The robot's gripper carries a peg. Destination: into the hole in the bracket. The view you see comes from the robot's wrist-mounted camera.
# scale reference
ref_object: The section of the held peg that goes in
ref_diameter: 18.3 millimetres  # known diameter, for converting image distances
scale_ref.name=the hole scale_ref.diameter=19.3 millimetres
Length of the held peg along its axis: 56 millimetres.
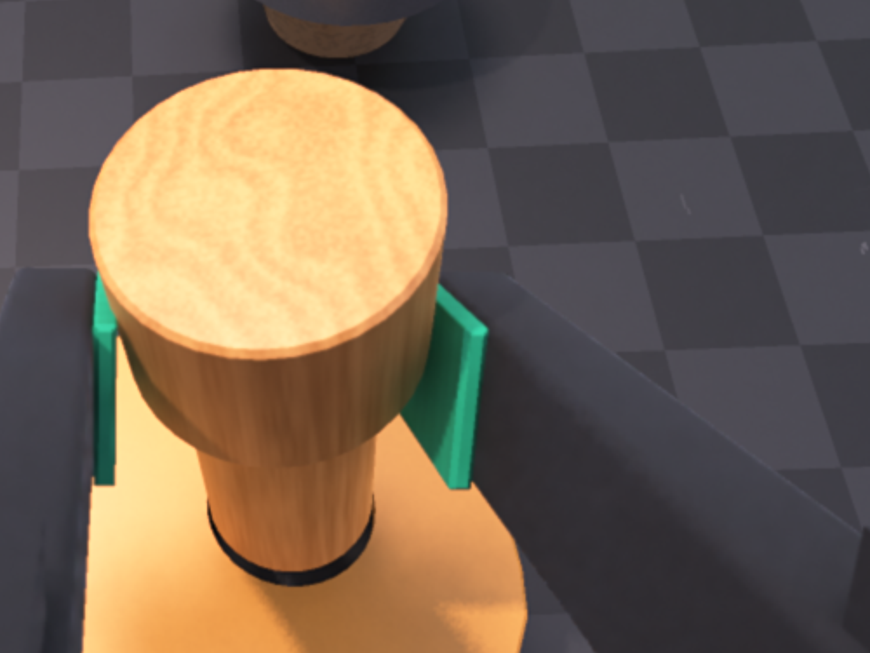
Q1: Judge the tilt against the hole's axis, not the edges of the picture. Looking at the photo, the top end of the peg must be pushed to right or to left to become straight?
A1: right
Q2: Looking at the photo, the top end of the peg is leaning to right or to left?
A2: left
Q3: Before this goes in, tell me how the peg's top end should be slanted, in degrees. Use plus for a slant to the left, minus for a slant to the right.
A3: -6°
